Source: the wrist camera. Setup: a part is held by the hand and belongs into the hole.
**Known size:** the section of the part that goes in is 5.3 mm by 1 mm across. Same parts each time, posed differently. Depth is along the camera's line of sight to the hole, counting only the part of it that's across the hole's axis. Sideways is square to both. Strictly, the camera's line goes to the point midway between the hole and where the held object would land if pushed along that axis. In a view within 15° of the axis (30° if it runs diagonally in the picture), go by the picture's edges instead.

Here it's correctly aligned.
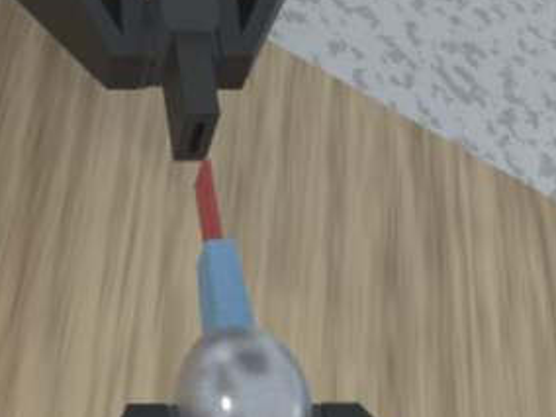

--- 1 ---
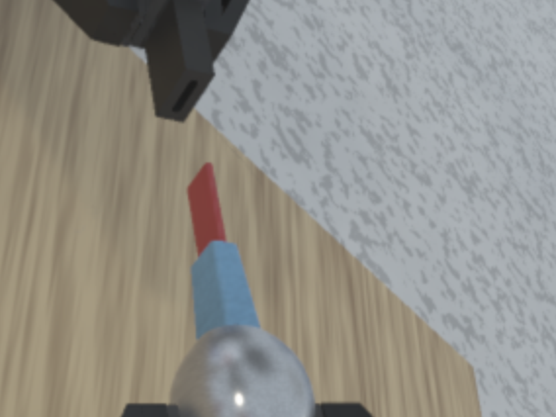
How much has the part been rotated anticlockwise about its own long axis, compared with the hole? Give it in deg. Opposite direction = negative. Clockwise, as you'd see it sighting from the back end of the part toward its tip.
0
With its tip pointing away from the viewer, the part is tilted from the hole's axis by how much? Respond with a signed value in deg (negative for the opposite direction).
0
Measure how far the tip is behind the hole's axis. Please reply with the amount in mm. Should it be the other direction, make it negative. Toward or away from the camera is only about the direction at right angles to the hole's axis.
0.0

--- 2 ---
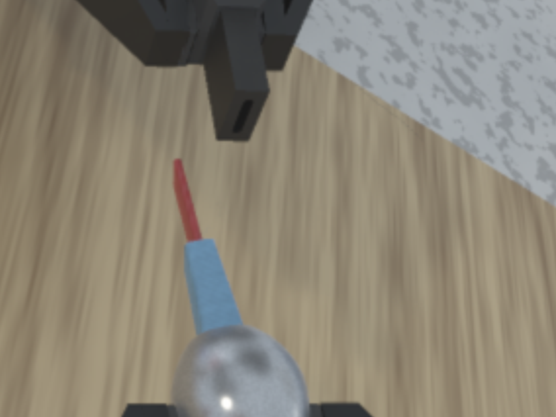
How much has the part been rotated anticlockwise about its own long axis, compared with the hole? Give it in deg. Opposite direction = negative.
13
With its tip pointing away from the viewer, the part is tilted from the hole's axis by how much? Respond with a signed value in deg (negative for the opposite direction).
-2
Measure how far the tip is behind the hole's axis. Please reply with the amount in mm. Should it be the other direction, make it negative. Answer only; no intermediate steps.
1.3

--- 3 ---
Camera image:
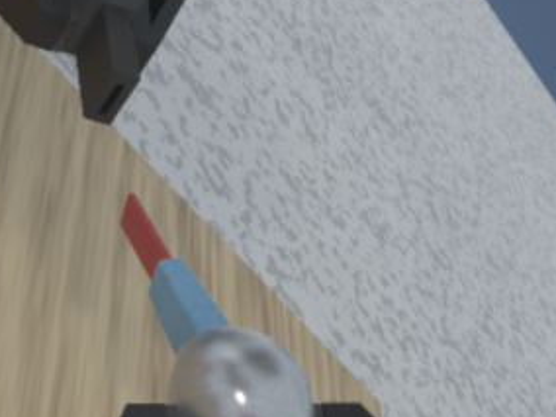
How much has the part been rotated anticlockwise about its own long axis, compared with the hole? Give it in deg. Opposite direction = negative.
15
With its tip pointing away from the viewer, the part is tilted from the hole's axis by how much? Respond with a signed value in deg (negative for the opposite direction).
3
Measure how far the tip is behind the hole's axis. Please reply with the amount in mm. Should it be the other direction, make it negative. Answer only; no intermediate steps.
0.0

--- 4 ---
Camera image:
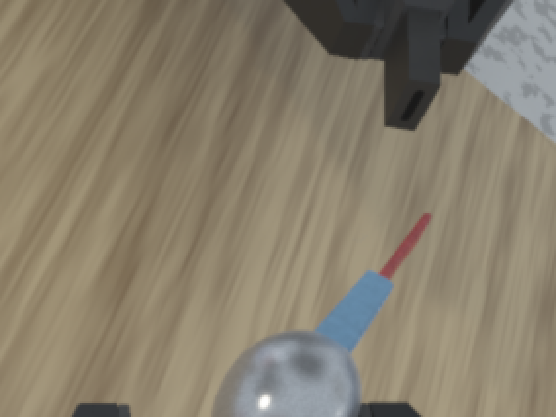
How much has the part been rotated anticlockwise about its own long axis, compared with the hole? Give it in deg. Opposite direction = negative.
2
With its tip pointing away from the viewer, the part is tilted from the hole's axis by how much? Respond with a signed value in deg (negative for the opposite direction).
13
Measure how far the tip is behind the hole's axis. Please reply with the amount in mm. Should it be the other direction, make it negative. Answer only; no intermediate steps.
-2.5

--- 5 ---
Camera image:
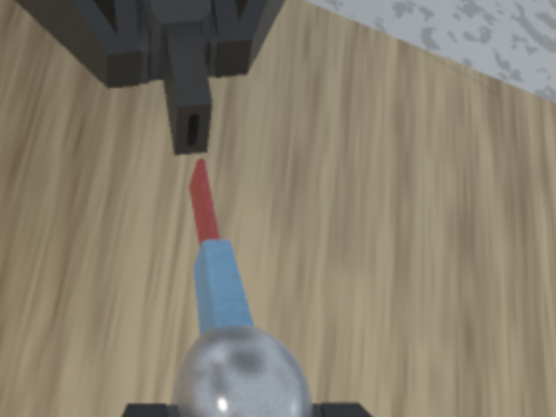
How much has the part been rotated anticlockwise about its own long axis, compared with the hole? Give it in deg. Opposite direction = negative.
-8
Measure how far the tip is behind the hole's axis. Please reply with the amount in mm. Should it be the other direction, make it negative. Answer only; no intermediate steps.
2.0

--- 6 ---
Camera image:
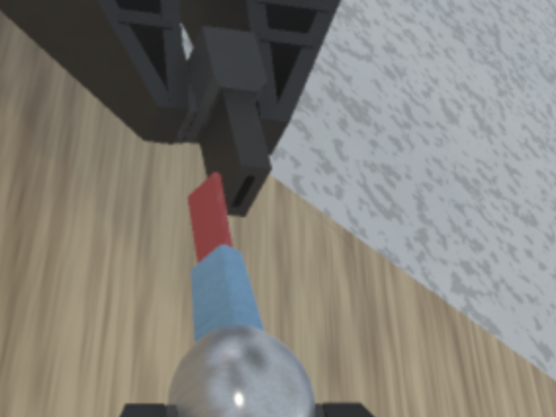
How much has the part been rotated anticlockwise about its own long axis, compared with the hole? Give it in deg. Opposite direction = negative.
-21
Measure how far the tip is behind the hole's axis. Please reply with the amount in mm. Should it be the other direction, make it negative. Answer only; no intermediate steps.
-3.0

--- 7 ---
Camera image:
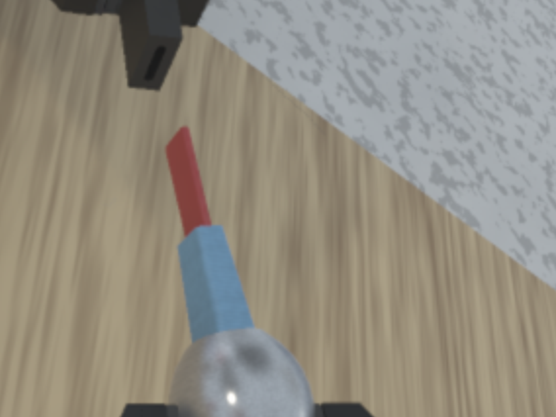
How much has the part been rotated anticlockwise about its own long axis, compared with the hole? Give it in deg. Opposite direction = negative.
-1
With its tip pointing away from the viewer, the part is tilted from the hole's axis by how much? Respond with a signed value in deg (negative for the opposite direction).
-16
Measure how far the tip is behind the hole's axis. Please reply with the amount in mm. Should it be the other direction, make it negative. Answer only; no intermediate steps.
-0.9
